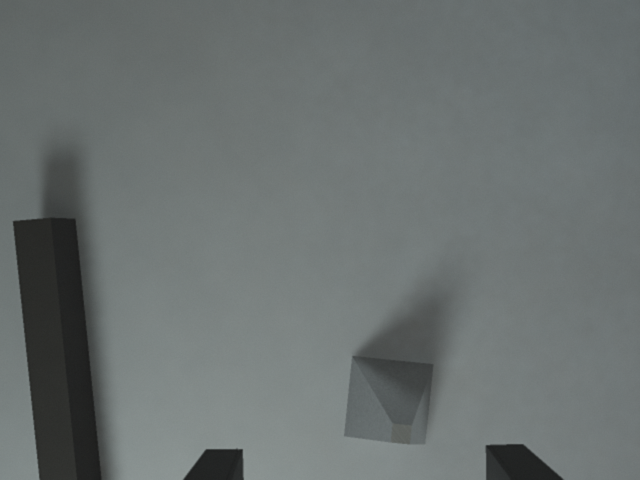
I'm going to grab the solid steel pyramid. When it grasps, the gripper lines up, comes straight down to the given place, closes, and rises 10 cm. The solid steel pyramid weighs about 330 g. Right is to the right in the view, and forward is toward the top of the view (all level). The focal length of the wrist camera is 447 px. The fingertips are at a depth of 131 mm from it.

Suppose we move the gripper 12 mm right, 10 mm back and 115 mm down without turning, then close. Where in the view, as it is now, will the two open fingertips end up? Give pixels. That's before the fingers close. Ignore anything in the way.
[302, 375] and [431, 372]

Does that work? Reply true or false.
false

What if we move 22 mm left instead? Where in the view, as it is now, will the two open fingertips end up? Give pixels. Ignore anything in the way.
[168, 466] and [409, 462]
